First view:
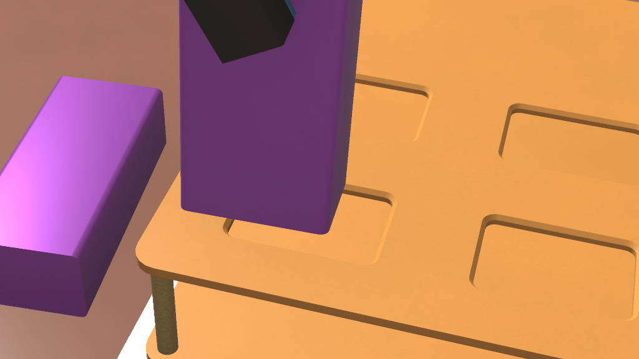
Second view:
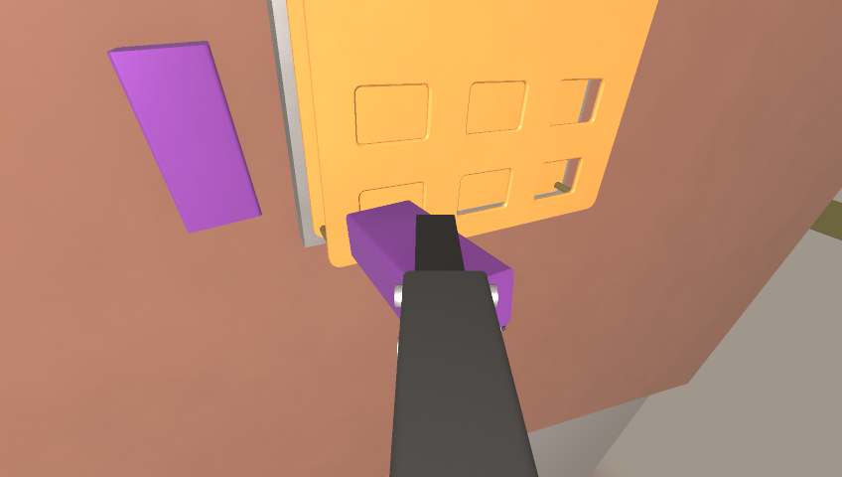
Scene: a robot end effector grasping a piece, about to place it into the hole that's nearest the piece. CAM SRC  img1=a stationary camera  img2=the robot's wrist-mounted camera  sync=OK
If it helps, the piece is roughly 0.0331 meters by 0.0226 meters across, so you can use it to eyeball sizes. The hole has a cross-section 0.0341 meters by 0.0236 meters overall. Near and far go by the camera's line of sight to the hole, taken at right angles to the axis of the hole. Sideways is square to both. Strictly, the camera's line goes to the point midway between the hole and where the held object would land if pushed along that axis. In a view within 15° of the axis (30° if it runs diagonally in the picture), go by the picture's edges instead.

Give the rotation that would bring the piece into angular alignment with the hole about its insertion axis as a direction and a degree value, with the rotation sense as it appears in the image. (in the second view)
clockwise 3 deg
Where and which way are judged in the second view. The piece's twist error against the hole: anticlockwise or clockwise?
The twist error is anticlockwise.
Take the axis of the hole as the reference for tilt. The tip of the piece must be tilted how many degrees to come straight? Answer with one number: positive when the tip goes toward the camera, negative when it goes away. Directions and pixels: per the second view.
+5°
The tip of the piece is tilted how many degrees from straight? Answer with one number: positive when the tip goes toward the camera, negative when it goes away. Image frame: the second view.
-5°
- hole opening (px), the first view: (311, 213)
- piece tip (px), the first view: (265, 193)
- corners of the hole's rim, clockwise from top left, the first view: (256, 168), (394, 196), (372, 263), (224, 232)
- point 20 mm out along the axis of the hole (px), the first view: (314, 145)
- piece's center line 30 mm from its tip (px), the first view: (270, 75)
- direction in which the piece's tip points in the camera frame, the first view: [-0.06, 0.83, 0.56]
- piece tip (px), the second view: (381, 228)
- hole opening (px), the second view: (393, 209)
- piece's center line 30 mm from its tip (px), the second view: (409, 254)
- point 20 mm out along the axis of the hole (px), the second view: (411, 227)
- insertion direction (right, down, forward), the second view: [-0.46, -0.47, 0.75]
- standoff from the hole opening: 7.6 mm
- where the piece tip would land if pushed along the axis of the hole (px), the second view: (376, 221)
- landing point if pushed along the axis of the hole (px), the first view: (265, 219)
